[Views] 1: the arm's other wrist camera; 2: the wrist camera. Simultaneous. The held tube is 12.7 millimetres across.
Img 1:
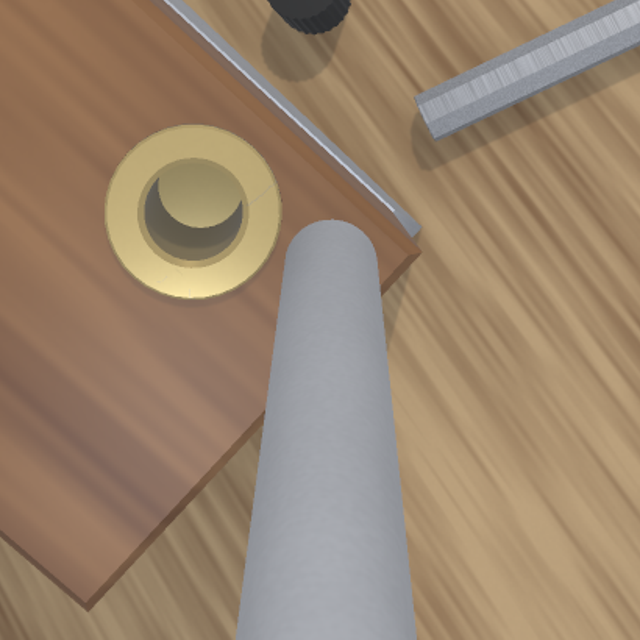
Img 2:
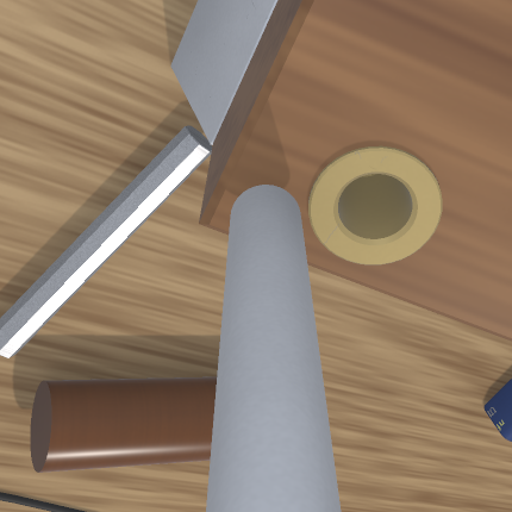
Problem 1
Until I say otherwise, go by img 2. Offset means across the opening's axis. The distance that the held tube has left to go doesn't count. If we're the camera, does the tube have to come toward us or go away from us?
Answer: away from us
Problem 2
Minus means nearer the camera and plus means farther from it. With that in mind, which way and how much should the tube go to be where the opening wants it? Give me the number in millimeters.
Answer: +2 mm
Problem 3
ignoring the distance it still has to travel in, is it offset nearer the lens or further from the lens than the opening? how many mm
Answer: nearer the lens, 2 mm
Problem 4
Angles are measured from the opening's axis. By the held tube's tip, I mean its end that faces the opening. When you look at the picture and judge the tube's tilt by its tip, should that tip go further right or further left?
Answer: The tip should go further right.
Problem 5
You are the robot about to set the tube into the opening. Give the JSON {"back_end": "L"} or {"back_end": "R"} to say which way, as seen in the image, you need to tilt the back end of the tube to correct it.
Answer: {"back_end": "L"}
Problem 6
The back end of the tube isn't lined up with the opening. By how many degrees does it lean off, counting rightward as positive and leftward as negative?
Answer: +2°
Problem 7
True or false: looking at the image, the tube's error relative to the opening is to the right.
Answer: False
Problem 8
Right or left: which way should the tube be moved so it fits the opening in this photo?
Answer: right
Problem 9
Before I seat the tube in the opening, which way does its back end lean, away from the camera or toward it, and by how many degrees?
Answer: Toward the camera, by 9 degrees.
